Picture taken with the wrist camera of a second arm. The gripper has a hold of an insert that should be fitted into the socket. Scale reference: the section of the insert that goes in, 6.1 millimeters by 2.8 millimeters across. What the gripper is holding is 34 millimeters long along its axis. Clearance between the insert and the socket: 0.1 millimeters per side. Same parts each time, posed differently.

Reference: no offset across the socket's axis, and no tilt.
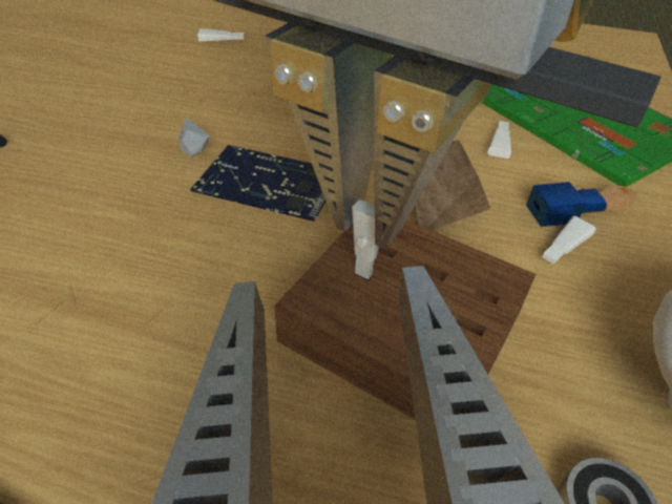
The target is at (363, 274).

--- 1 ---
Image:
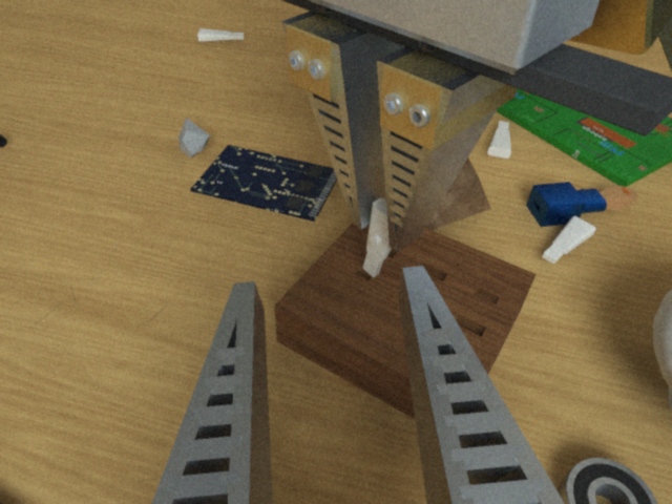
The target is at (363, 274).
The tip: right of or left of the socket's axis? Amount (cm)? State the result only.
0.27 cm right
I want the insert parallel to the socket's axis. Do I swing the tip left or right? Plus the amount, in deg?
7° right
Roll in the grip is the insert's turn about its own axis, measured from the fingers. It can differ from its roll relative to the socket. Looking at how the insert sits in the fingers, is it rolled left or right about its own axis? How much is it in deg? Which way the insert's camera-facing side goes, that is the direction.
0°
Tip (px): (370, 271)
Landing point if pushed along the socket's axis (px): (369, 278)

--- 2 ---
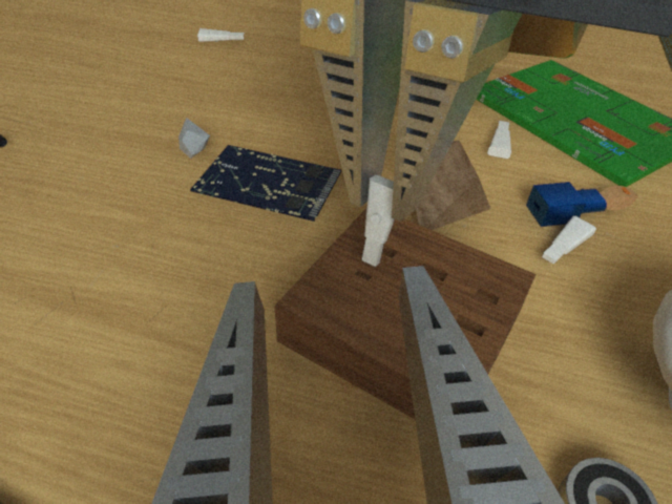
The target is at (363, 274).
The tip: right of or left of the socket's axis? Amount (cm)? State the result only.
0.22 cm right
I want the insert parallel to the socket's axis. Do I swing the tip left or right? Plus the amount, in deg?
5° right
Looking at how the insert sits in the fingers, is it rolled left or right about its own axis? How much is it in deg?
1° left
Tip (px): (370, 262)
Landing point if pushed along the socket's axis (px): (368, 278)

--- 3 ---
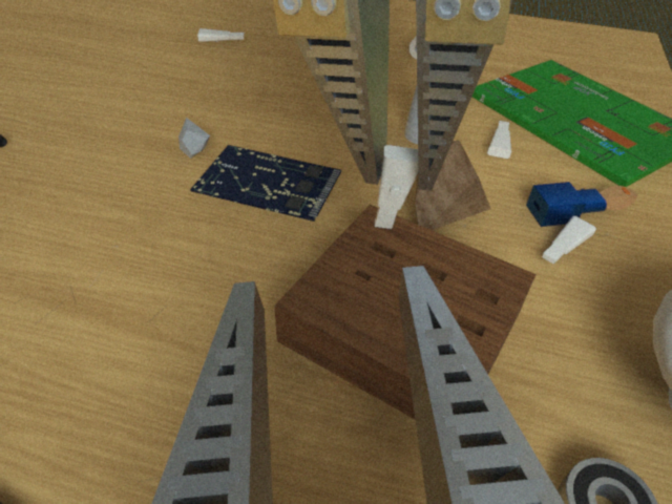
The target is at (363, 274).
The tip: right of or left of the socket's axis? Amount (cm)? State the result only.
0.53 cm right
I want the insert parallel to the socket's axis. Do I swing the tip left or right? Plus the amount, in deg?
6° right
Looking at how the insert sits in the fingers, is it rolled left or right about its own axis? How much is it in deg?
13° right
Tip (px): (383, 224)
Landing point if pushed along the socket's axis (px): (376, 279)

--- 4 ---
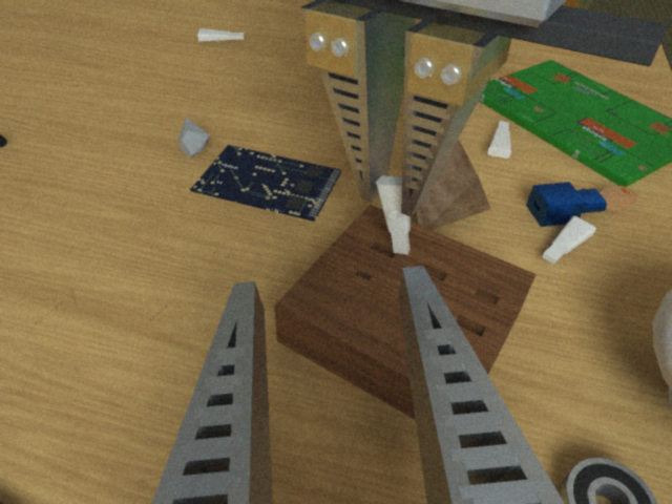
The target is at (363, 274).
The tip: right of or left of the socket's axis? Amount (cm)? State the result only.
1.42 cm right
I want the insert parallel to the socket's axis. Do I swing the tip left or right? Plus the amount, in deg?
13° left
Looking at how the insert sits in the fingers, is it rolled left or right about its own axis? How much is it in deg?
8° right
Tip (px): (401, 251)
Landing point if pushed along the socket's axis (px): (401, 255)

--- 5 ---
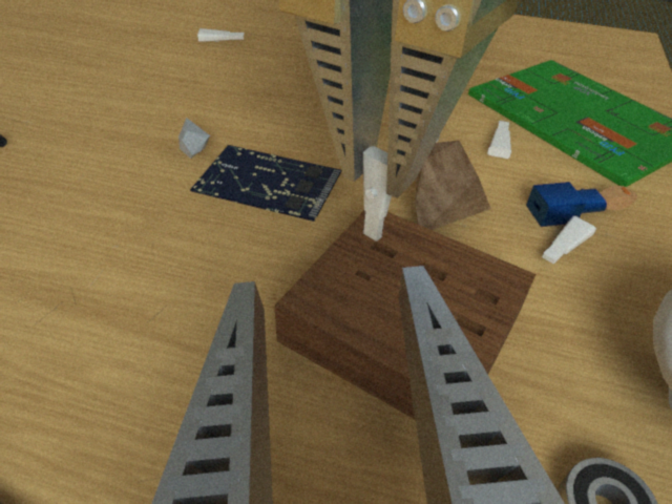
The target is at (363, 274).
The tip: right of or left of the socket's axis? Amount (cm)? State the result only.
0.19 cm right
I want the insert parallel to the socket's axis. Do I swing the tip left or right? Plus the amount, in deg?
0°
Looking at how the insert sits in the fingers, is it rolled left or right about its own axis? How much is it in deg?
11° left
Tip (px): (372, 235)
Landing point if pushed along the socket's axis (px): (367, 278)

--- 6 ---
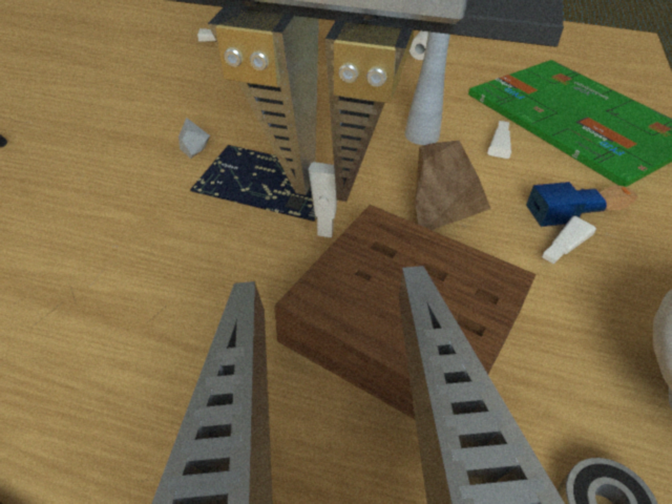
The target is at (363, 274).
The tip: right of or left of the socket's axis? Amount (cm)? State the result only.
1.66 cm left
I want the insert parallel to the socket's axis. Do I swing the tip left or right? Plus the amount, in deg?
1° left
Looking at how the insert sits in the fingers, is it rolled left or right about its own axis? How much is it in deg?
3° right
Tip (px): (325, 234)
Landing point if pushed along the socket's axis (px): (325, 237)

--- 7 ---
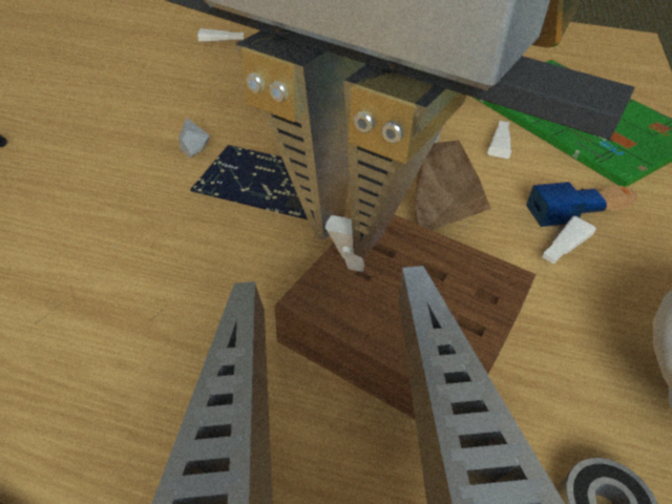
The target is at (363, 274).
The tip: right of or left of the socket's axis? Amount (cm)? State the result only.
0.31 cm left
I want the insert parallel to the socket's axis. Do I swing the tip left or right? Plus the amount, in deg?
9° left
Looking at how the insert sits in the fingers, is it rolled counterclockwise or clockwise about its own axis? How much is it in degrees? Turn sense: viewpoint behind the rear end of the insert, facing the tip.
14° counterclockwise
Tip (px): (356, 267)
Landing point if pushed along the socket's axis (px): (356, 268)
